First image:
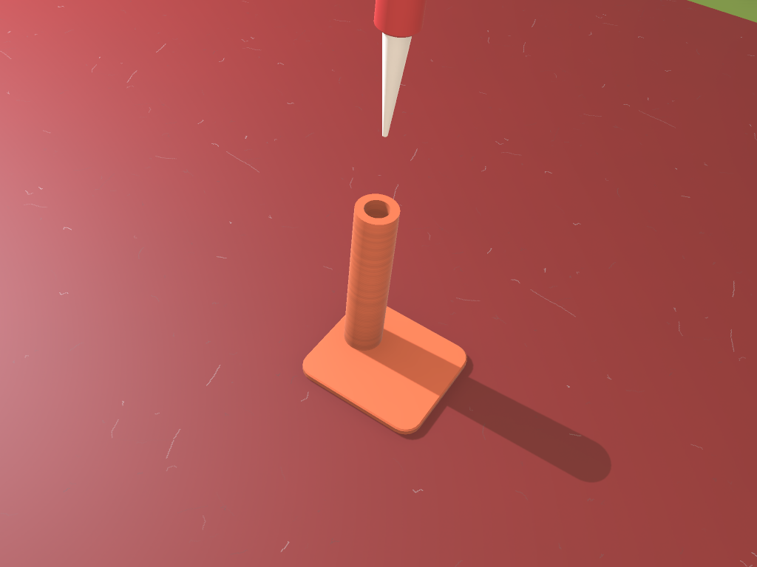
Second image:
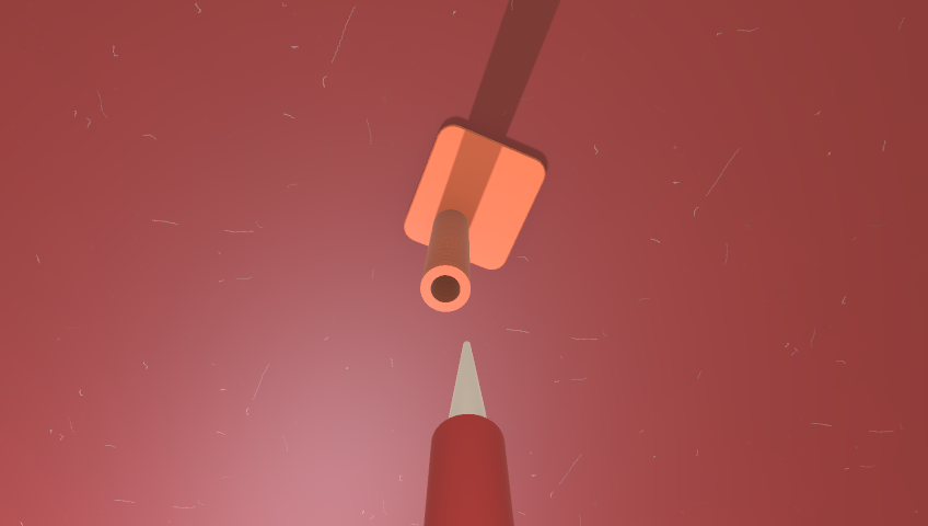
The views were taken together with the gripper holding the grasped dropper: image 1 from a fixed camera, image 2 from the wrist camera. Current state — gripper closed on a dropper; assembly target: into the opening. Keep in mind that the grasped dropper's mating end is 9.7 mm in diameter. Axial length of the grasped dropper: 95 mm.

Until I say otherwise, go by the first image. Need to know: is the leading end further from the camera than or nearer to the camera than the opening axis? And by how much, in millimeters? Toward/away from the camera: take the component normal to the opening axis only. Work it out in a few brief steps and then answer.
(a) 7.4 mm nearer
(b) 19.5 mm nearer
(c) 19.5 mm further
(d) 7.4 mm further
The first image: leading end at (384, 135), opening at (377, 209)
The second image: leading end at (466, 344), opening at (445, 289)
Let g be the gap along the axis, d the offset away from the first image's camera, and s the offset to the right in the first image
s ≈ -0.3 mm
In the first image it looks 25.5 mm out along the axis: 0.74 g + 0.67 d = 25.5
In the second image it looks 7.3 mm across the axis (right is positive): -0.98 d - 0.21 s = 7.3
Solving: g = 41.1 mm, d = -7.4 mm
So: a
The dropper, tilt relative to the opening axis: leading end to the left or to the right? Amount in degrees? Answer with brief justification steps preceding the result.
Leading end at (384, 135)
30 mm back along its center line: (394, 58)
If it were straight, that would be at (393, 58)
The difference has a component of 0.6 px to the right
At about 3.17 px/mm, that's 0.6 / 3.17 = 0.2 mm
Its back end leans asin(0.2 / 30) = 0° that way
So: 0°
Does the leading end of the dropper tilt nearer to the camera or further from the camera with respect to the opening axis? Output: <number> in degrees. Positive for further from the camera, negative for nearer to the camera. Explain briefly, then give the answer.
Leading end at (384, 135)
30 mm back along its center line: (394, 58)
If it were straight, that would be at (393, 58)
The difference has a component of 0.1 px nearer to the camera
At about 1.71 px/mm, that's 0.1 / 1.71 = 0.1 mm
Its back end leans asin(0.1 / 30) = 0° that way
So: 0
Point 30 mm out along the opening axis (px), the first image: (384, 147)
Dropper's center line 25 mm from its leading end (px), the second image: (467, 396)
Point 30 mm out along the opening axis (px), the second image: (442, 328)
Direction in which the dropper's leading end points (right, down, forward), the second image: [0.00, -0.34, 0.94]
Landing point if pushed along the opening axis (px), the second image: (466, 287)
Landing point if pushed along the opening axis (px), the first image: (375, 221)
